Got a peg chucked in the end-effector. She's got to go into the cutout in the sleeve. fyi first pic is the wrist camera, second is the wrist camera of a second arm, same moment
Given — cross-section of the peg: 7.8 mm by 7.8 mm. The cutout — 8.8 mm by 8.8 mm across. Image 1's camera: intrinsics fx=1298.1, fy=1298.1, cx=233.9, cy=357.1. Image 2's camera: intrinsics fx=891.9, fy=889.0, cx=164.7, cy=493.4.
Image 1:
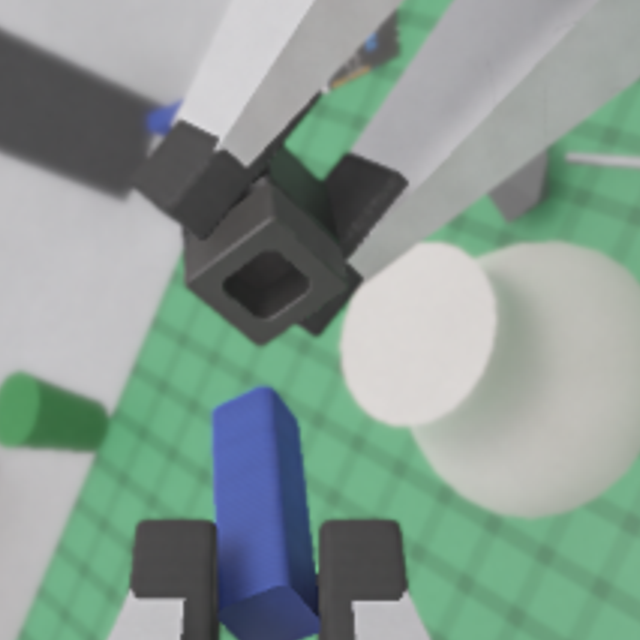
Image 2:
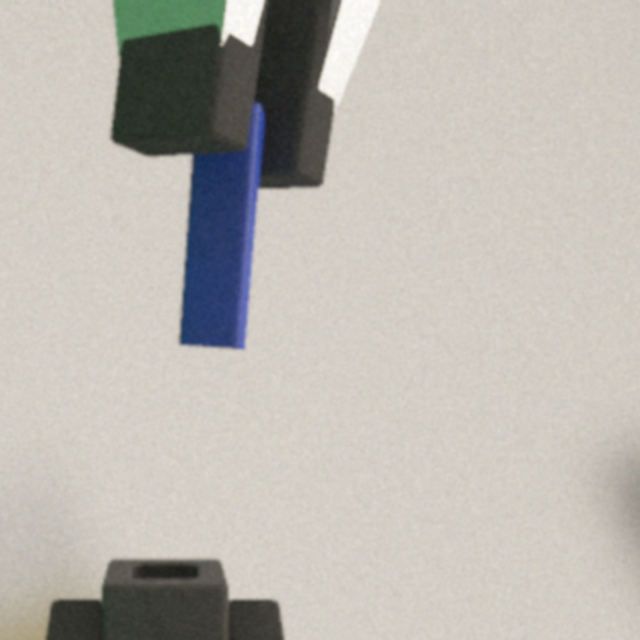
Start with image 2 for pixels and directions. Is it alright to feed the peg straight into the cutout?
No. Tilt the peg's back end 4° to the left, pivoting on its tip. Turn it 11° anticlockwise, as seen from its back end. Shift the peg 5.9 mm to the left. Then guide it straight in.
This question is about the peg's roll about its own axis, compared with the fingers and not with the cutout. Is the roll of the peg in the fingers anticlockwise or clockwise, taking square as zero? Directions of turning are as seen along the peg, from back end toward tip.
anticlockwise
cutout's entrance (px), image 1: (267, 286)
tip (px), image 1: (255, 419)
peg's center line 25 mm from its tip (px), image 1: (268, 595)
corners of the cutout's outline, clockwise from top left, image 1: (218, 286), (271, 246), (315, 287), (263, 324)
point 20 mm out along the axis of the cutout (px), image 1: (282, 394)
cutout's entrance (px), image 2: (165, 570)
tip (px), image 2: (212, 347)
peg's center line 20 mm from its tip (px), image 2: (225, 181)
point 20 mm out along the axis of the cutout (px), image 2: (165, 416)
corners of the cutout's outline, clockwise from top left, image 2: (132, 563), (198, 563), (200, 578), (129, 578)
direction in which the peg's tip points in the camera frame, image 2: [-0.07, 0.99, 0.16]
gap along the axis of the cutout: 28.6 mm
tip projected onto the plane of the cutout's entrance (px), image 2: (210, 570)
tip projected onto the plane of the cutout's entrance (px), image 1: (236, 259)
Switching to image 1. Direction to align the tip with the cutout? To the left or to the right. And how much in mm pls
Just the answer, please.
right, 3.3 mm
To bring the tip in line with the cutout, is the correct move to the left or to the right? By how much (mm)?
right, 3.3 mm
